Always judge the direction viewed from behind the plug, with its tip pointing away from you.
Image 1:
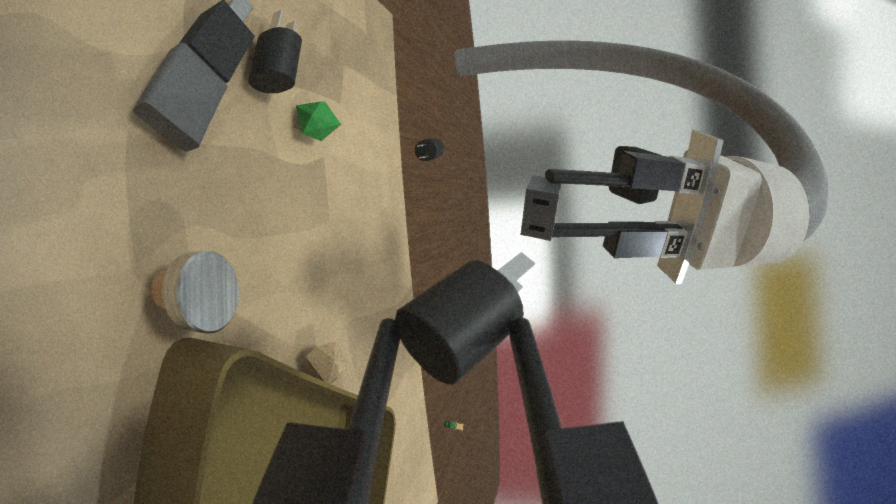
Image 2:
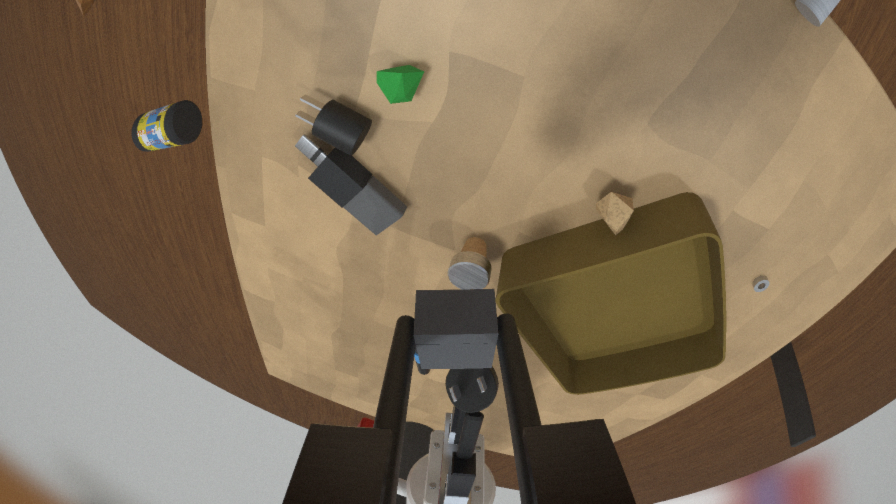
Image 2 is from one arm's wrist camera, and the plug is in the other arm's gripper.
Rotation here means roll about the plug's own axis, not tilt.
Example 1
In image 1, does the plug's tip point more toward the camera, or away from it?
Away
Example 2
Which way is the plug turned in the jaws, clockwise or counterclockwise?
Clockwise
